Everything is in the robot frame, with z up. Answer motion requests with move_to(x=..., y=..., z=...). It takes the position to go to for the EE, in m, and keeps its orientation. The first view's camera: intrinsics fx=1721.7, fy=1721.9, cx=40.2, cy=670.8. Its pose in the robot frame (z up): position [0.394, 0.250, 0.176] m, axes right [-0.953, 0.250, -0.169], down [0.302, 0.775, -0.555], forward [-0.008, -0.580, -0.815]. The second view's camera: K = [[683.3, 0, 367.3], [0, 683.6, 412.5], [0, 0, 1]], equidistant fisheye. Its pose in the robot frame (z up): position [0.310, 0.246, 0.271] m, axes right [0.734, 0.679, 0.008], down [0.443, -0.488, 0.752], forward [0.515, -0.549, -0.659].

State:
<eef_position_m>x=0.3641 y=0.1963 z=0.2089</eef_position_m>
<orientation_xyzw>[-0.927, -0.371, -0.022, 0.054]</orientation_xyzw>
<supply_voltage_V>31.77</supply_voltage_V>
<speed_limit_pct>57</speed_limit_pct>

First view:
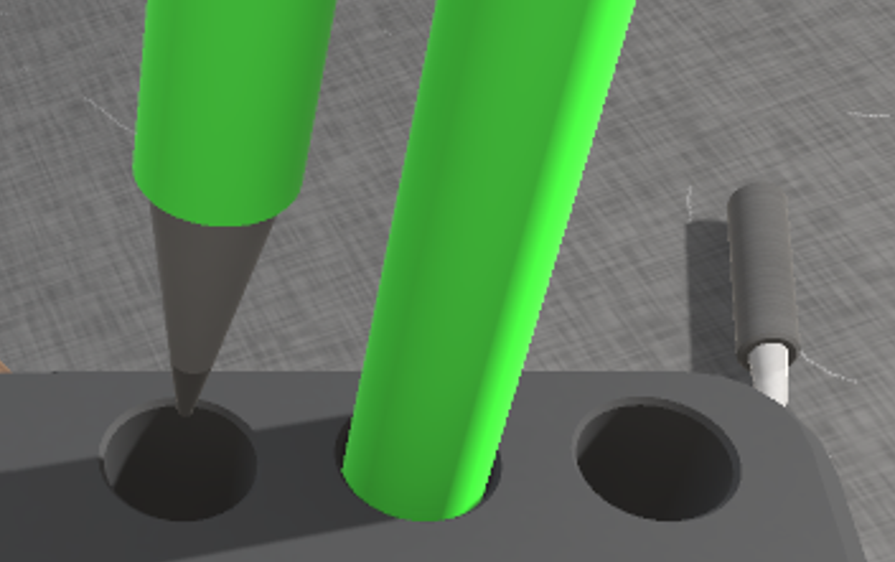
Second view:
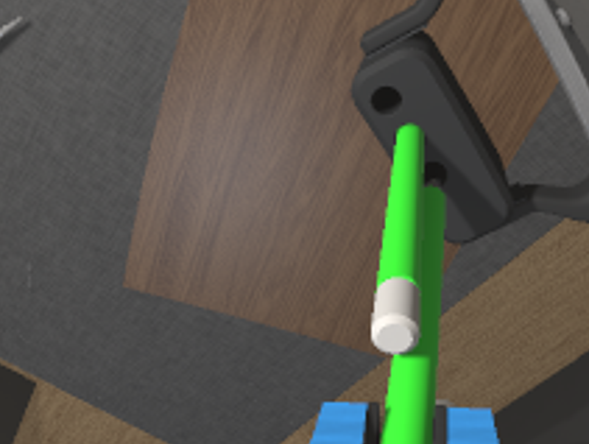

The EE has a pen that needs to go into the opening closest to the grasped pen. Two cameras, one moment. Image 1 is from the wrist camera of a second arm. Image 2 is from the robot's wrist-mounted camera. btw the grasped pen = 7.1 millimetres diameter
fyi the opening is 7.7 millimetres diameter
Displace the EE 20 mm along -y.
move_to(x=0.3641, y=0.1763, z=0.2089)

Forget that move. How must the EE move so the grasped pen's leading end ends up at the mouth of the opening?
move_to(x=0.3646, y=0.1962, z=0.2056)
